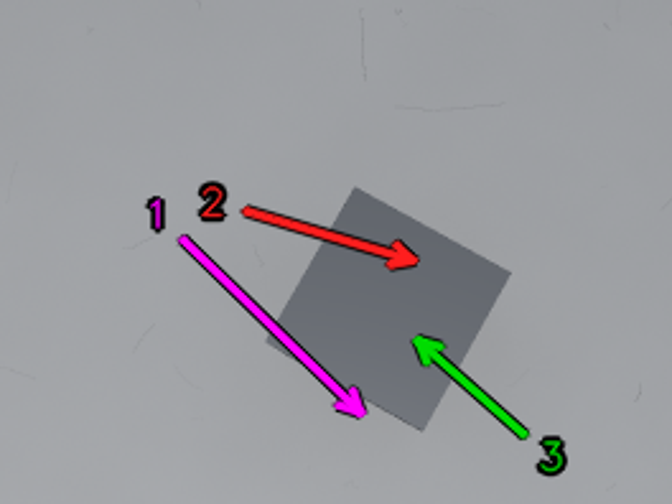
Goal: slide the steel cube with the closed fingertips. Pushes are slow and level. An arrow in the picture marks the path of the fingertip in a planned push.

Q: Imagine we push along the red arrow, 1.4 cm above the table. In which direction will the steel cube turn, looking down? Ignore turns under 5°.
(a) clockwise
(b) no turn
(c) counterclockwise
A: a

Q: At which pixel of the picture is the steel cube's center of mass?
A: [390, 318]

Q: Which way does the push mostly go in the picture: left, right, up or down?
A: right

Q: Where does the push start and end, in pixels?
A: From [246, 211] to [413, 260]
